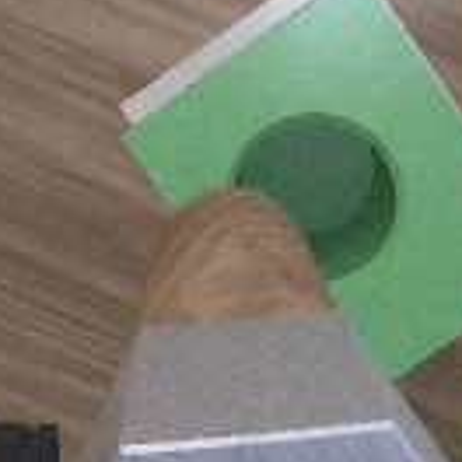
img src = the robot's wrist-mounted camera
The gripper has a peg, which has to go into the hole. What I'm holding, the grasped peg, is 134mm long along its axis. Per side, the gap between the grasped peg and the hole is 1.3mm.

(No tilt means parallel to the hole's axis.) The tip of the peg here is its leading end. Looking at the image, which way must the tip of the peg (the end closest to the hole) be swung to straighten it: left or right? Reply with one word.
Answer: right
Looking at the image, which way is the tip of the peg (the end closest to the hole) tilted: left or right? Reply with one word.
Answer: left
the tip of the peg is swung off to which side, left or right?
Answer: left
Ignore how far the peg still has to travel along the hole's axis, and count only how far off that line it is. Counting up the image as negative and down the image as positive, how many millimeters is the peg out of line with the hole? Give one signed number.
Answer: +10 mm
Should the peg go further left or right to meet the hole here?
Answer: right
